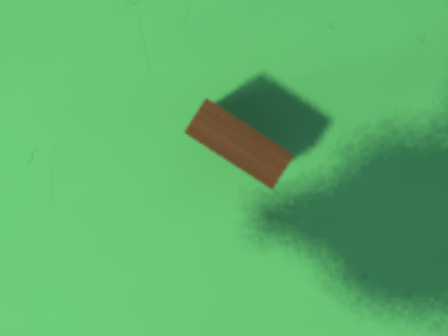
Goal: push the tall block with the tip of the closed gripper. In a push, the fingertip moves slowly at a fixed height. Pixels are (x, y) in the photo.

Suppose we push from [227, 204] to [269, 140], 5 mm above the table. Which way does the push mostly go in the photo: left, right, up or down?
up

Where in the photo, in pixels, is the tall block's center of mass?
[237, 142]

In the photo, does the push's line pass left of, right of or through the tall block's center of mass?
Right of it

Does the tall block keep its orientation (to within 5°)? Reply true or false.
false
